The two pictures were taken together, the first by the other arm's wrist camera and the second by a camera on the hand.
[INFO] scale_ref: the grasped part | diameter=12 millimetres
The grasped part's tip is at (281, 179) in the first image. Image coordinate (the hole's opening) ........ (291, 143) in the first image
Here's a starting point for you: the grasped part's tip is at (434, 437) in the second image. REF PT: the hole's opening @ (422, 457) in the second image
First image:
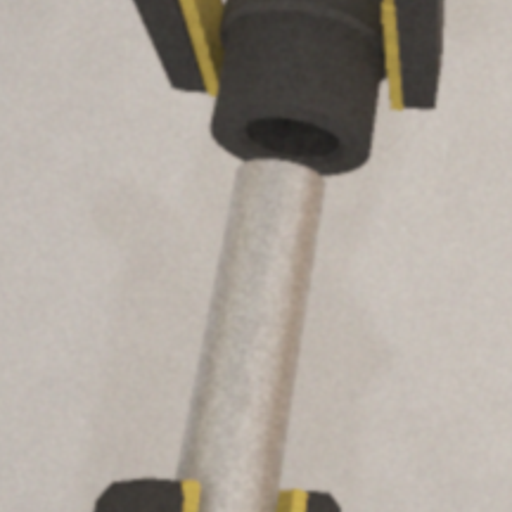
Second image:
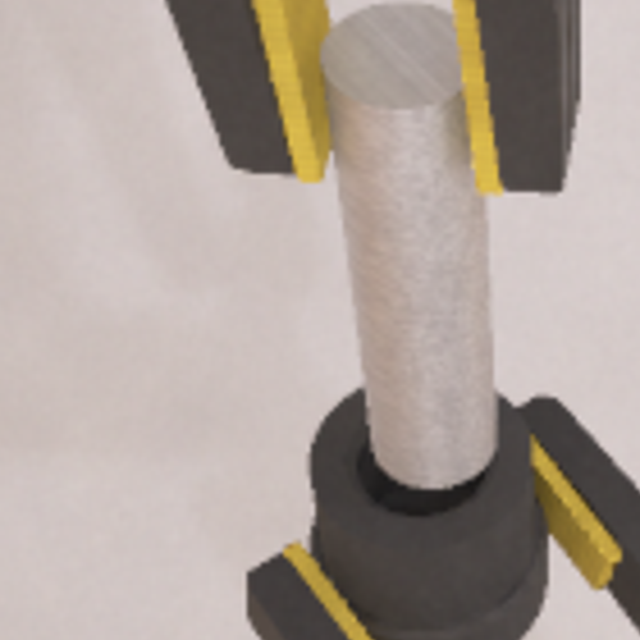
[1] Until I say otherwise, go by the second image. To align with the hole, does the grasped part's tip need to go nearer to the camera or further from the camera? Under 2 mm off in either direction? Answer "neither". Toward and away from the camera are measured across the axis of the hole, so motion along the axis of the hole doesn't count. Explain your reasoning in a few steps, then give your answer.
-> The second image: tip at (434, 437), hole at (422, 457)
The first image: tip at (281, 179), hole at (291, 143)
Let g be the gap along the axis, d the offset away from the second image's camera, and s the offset to the right in the second image
s ≈ 1.4 mm
In the second image it looks 1.8 mm out along the axis: 0.58 g + 0.82 d - 0.01 s = 1.8
In the first image it looks 5.0 mm out along the axis: 0.9 g + 0.41 d - 0.12 s = 5.0
Solving: g = 7.0 mm, d = -2.7 mm
Answer: Further
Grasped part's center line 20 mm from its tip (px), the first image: (256, 322)
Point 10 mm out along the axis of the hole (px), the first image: (280, 208)
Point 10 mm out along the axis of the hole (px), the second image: (416, 397)
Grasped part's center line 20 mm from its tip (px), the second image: (423, 306)
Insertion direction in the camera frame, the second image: [-0.11, 0.62, 0.78]
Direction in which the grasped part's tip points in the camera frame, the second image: [-0.10, 0.62, 0.78]
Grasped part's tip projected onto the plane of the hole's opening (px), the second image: (438, 478)
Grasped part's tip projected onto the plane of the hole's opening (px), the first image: (289, 133)
